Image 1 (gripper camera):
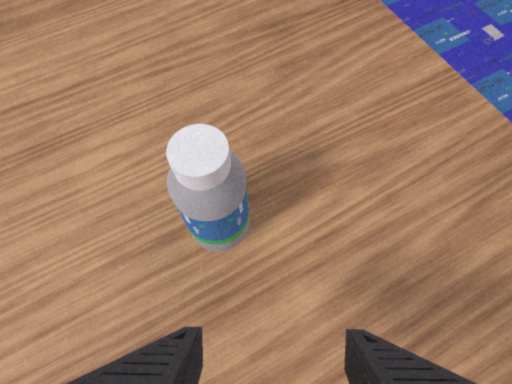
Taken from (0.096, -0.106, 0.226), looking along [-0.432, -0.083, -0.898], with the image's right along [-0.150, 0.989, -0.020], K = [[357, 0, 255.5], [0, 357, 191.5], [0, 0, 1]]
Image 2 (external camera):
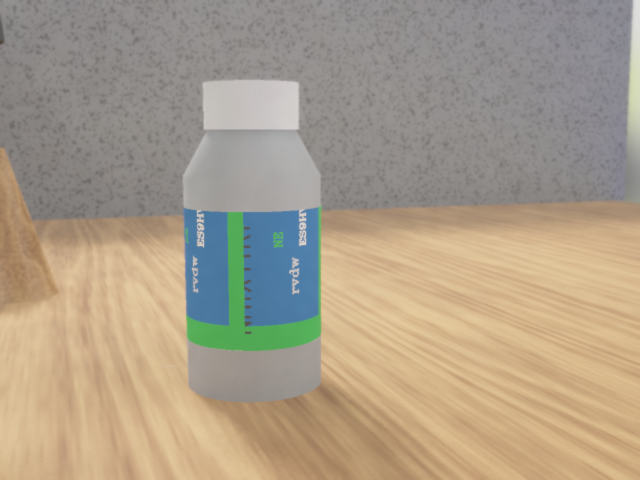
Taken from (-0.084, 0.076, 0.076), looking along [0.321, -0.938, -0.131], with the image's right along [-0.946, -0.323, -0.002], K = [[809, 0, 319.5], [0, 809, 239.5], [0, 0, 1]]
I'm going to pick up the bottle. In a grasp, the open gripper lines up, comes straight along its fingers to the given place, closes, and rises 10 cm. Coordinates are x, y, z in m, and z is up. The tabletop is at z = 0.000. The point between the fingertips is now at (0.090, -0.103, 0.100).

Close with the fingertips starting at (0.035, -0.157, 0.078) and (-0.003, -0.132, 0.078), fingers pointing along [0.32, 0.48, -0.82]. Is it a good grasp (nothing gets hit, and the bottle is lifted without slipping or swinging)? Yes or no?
Yes
